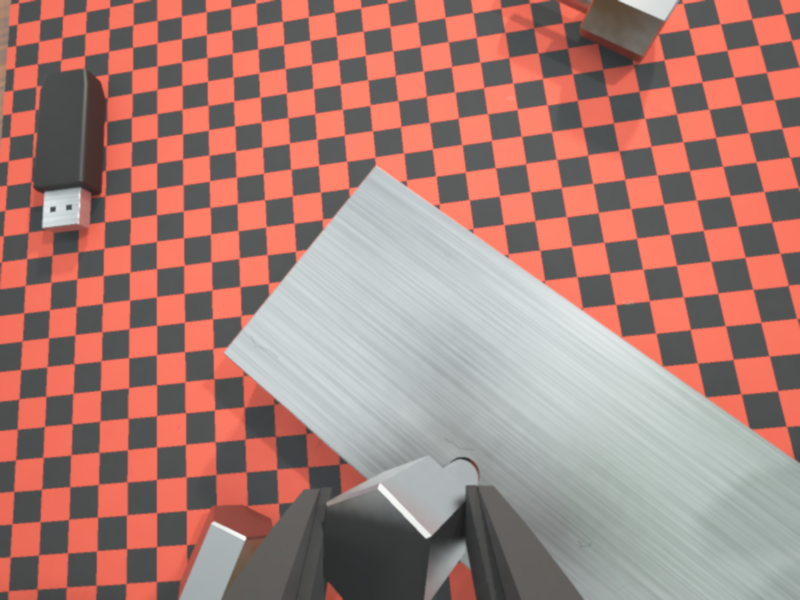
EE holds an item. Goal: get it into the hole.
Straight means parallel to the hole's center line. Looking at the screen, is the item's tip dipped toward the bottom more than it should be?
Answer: No
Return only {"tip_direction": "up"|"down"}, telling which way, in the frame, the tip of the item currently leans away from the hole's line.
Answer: {"tip_direction": "up"}
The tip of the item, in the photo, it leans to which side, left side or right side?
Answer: right
